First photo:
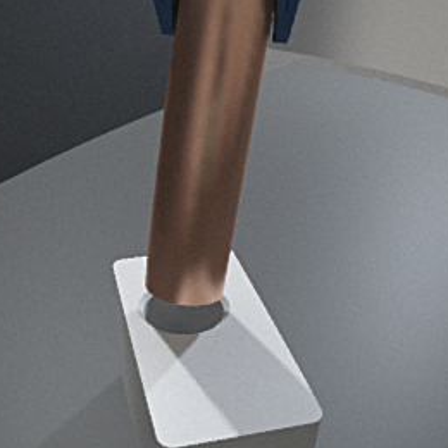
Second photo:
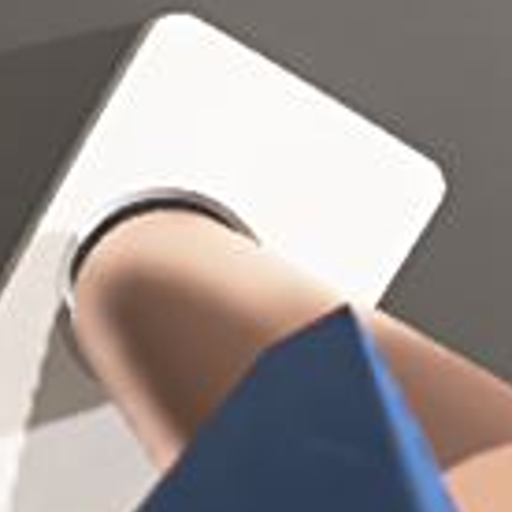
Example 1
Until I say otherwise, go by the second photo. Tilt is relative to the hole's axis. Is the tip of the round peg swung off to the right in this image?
No.
